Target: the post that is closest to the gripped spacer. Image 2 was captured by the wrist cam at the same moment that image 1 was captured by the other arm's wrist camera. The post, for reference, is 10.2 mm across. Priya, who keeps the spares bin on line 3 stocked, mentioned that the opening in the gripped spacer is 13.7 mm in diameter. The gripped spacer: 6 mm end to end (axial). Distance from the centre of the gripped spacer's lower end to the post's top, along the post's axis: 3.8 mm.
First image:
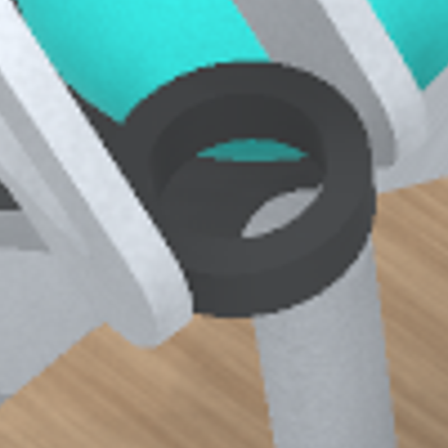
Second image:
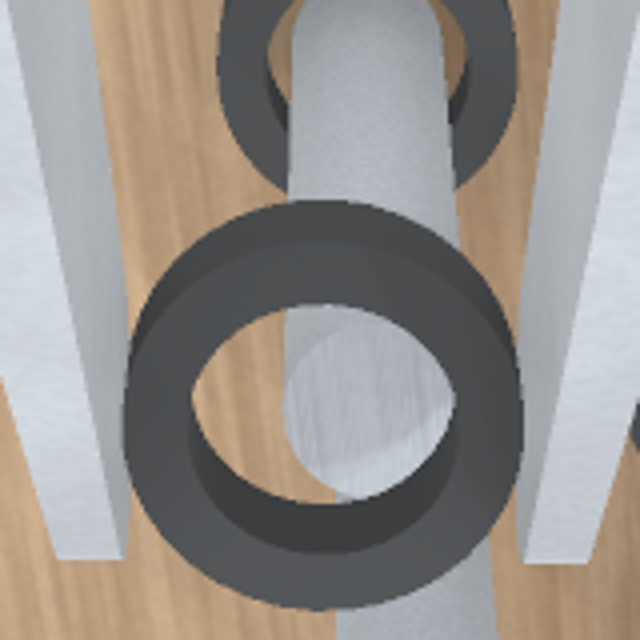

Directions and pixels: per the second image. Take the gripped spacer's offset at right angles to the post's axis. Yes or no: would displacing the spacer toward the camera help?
No

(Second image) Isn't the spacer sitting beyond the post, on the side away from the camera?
No

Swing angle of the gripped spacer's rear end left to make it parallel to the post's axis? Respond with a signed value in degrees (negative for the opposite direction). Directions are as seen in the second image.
0

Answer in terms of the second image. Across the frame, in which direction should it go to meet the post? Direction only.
right

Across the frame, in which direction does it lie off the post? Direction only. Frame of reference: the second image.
left
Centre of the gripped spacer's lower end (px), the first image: [245, 210]
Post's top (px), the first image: [306, 242]
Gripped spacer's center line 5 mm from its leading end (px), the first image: [238, 171]
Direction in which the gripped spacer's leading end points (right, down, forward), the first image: [0.05, 0.68, 0.73]
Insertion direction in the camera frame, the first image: [0.05, 0.67, 0.74]
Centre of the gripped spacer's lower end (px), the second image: [323, 384]
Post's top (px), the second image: [378, 413]
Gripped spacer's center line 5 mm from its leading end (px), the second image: [323, 425]
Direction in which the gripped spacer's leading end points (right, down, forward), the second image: [-0.04, -0.56, 0.83]
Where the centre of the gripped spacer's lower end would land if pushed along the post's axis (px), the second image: [323, 354]
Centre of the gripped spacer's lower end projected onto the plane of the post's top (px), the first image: [250, 239]
